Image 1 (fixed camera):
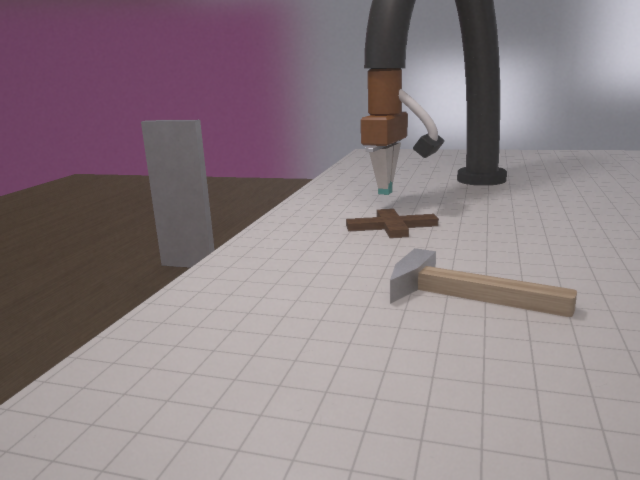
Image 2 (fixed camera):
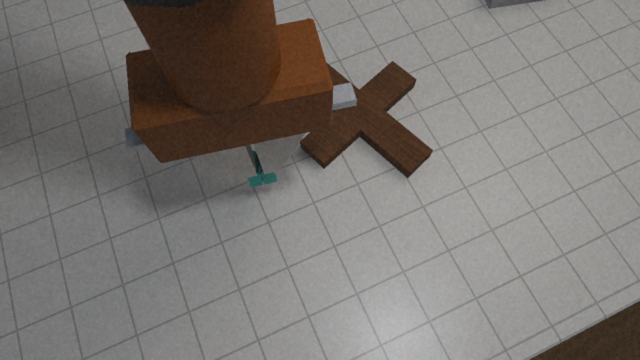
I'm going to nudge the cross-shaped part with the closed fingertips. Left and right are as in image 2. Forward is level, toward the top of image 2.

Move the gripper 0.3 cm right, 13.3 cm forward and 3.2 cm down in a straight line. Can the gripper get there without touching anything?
No
